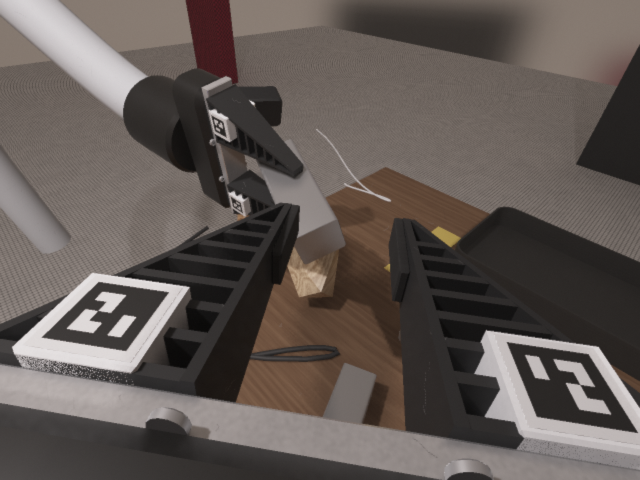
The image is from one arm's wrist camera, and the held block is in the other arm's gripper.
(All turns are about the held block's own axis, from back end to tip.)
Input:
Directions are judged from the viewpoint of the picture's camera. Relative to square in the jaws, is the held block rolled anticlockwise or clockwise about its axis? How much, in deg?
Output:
15.9 deg anticlockwise
